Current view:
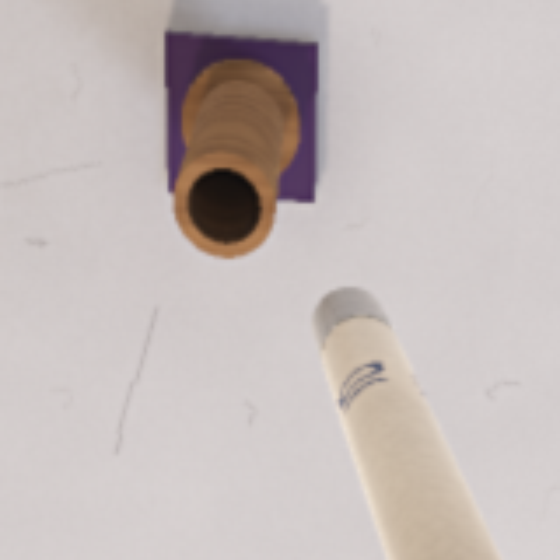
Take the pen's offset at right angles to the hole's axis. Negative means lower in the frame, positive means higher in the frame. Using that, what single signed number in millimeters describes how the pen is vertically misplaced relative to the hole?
-5.6 mm
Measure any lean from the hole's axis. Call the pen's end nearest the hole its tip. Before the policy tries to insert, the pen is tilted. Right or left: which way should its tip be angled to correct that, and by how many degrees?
Right, 5 degrees
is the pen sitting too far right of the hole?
yes
